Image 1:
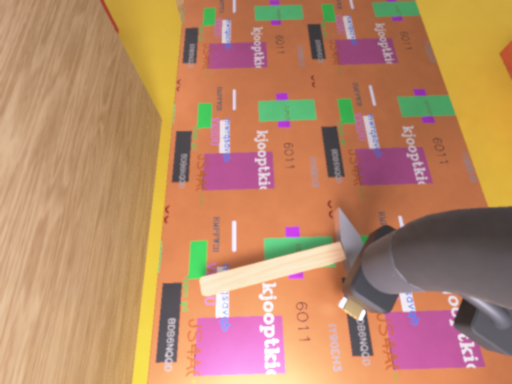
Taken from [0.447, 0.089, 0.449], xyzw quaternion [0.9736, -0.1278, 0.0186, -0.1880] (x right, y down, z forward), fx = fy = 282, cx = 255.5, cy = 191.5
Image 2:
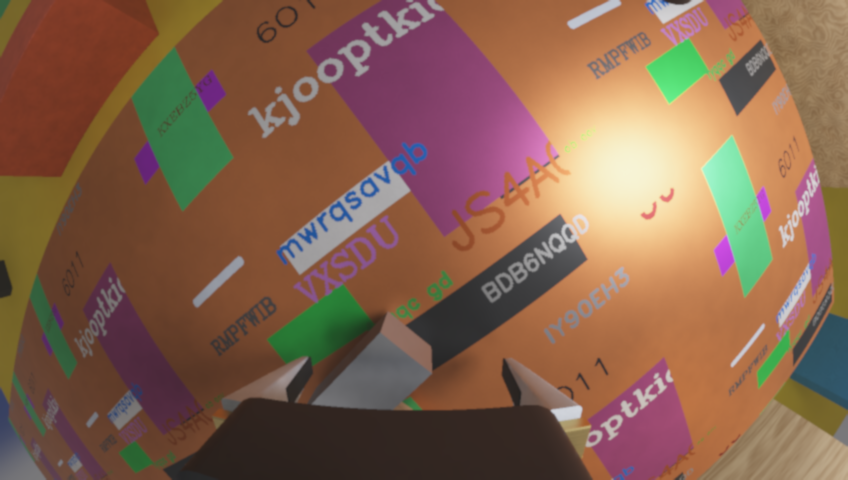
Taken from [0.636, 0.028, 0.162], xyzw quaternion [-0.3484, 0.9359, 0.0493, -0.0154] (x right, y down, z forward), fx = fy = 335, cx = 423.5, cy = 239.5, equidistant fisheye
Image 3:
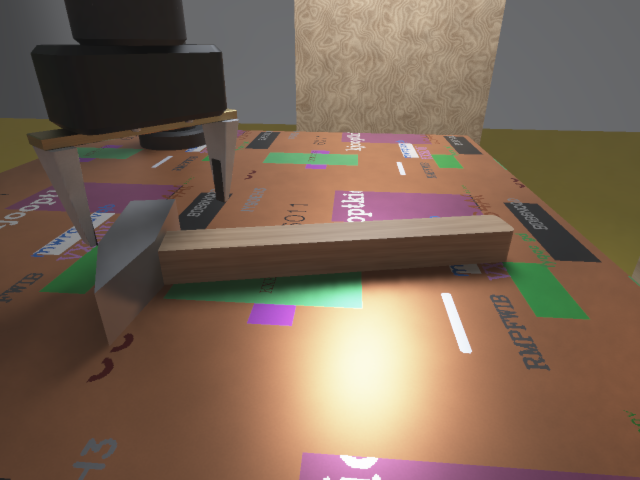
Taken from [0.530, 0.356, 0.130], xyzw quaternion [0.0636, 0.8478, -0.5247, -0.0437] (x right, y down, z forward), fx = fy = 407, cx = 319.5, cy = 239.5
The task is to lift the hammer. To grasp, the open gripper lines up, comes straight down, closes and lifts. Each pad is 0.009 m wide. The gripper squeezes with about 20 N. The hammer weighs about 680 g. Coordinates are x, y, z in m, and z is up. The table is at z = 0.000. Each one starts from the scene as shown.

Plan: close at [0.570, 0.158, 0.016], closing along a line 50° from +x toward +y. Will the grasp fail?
Yes.

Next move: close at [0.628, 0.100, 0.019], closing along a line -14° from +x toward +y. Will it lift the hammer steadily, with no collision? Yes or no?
No
